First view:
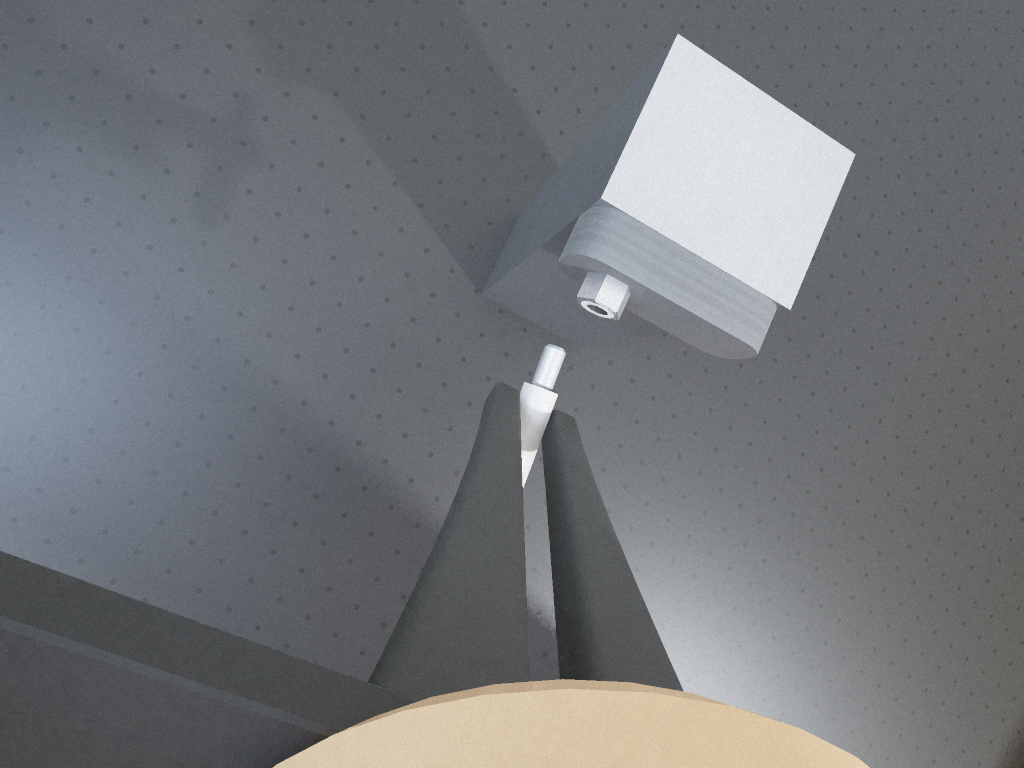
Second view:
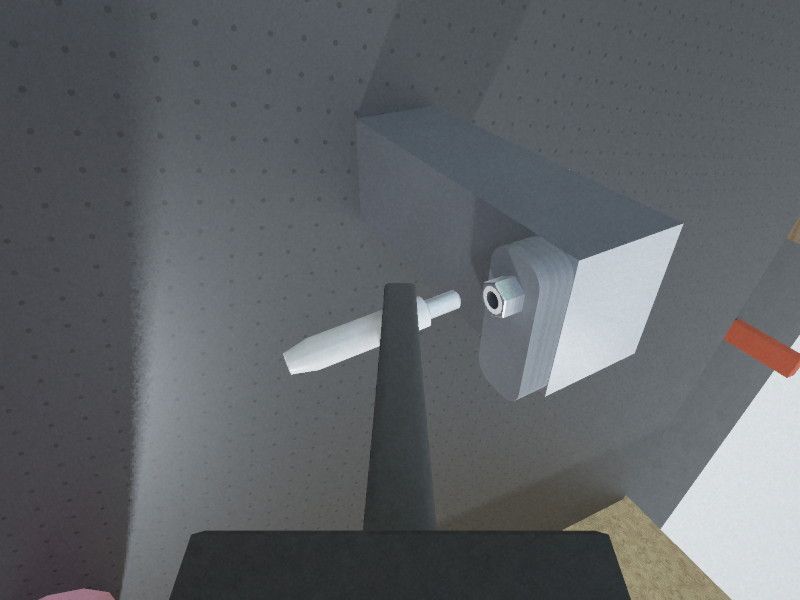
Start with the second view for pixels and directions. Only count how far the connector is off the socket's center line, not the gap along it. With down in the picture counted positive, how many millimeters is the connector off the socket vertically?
-4.0 mm
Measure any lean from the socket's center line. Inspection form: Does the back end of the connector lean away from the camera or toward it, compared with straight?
The back end leans 6.3° away from the camera.
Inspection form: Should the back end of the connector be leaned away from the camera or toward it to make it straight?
The back end should be leaned 6.3° toward the camera.
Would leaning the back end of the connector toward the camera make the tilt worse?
No
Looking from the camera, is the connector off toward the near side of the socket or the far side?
Near side
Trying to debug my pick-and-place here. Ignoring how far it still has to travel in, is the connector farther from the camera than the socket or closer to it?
Closer
